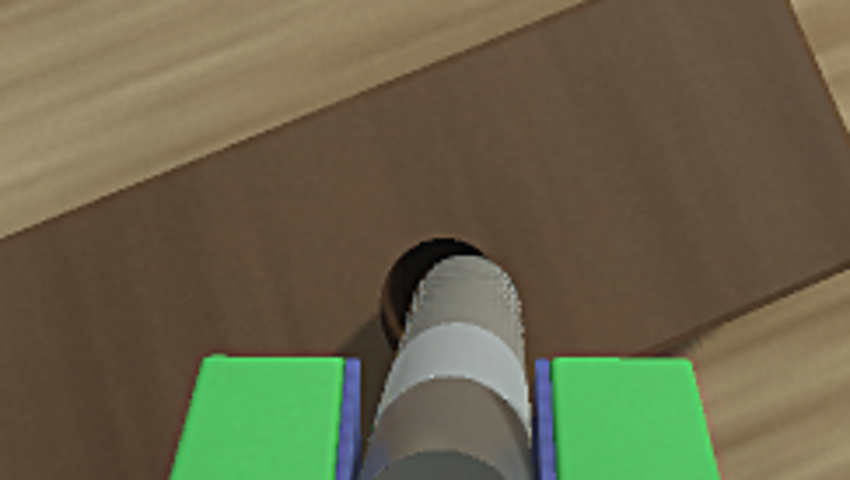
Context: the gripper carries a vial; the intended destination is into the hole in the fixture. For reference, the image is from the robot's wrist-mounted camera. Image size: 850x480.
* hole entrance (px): [443, 306]
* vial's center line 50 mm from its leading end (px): [451, 446]
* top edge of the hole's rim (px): [443, 237]
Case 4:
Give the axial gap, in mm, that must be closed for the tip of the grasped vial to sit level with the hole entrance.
Unclear when looking along the axis: probably 0 to 13 mm. A side view would settle it.
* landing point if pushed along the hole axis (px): [467, 309]
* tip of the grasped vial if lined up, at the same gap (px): [441, 311]
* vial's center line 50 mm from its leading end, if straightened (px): [449, 380]
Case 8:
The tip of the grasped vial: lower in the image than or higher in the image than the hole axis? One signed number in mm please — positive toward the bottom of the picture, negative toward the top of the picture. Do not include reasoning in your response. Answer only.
0
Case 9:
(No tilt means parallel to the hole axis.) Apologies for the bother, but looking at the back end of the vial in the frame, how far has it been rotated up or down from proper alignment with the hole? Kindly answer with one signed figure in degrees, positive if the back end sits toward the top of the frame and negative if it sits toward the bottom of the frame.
-5.0°
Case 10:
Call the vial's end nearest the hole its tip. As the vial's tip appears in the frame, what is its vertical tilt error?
Tip tilted up
